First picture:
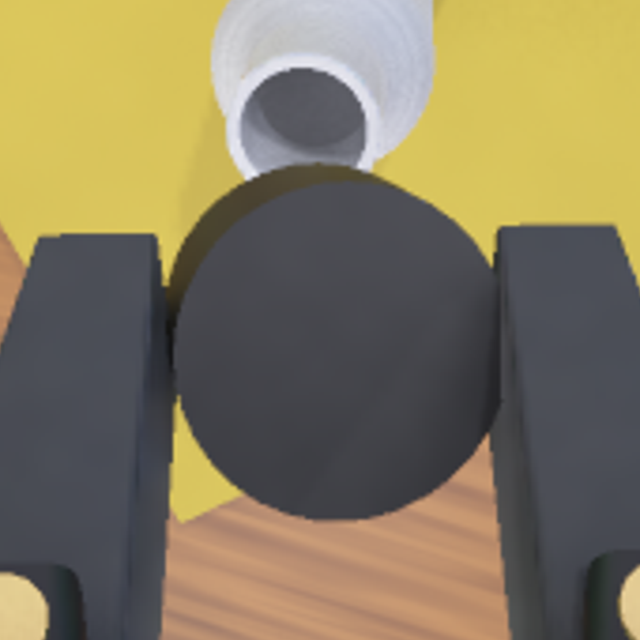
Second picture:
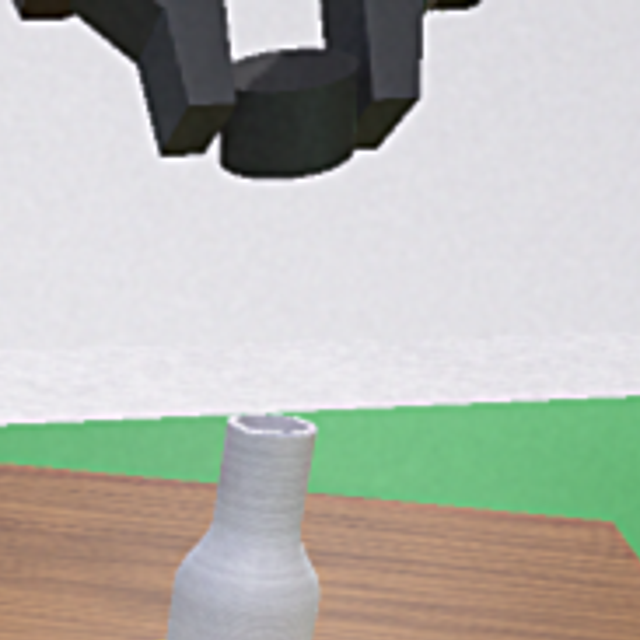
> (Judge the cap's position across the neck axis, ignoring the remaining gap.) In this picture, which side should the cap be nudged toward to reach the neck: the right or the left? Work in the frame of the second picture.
It should be nudged toward the right.
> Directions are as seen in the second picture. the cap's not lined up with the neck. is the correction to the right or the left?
to the right
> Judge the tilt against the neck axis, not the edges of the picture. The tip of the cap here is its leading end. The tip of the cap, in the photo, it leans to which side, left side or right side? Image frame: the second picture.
right
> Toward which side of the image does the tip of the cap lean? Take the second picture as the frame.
Right
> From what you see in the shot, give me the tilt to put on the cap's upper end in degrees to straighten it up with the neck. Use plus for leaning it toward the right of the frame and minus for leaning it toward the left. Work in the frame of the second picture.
7.5°
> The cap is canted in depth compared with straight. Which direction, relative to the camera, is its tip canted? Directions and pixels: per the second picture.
Away from the camera
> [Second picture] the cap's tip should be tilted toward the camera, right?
yes
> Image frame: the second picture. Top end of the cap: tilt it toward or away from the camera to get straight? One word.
away
